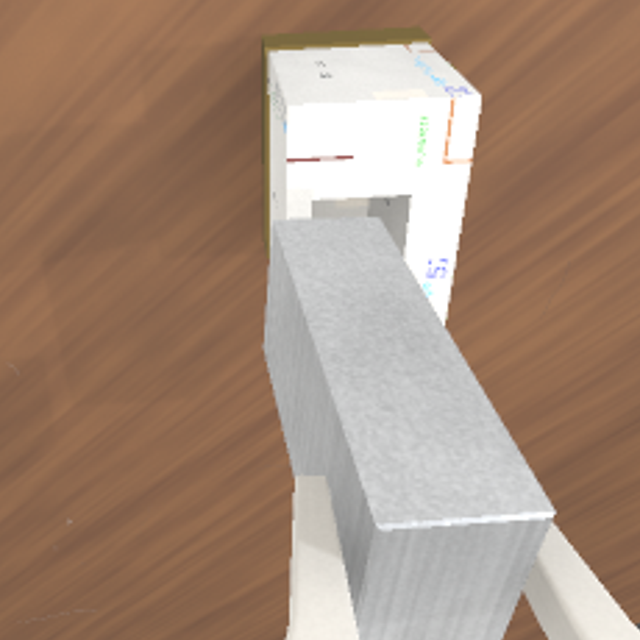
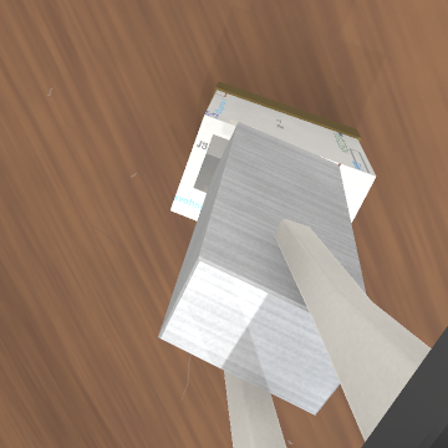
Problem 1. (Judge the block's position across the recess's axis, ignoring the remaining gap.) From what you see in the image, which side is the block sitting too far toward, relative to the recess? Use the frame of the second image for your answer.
The right
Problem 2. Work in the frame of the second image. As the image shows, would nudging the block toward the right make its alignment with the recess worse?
Yes
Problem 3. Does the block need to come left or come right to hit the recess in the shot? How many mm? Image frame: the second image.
Left, 9.0 mm
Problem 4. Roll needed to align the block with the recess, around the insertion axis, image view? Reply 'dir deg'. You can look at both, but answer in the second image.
ccw 4
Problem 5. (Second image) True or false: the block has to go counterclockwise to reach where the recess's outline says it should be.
True.
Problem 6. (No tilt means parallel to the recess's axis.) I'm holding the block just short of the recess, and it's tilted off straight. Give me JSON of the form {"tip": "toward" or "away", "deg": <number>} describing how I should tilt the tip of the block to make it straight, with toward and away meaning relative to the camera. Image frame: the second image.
{"tip": "away", "deg": 3}
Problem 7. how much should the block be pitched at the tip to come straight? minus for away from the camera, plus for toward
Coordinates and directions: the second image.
-3°
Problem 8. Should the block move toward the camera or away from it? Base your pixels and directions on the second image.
away
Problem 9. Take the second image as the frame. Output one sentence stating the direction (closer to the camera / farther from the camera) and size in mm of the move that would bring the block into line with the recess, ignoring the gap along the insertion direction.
Move it 11.2 mm farther from the camera.
